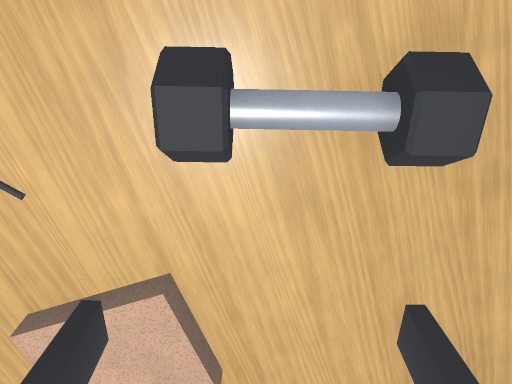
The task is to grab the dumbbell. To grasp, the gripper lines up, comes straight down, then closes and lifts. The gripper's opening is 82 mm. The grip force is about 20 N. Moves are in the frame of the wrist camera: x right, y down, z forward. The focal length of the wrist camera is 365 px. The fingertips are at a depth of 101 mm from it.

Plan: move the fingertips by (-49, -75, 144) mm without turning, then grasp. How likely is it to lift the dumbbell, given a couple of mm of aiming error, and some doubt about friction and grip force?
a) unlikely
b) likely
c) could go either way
c

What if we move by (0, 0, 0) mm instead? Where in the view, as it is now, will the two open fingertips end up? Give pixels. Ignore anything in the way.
(105, 321) and (401, 324)
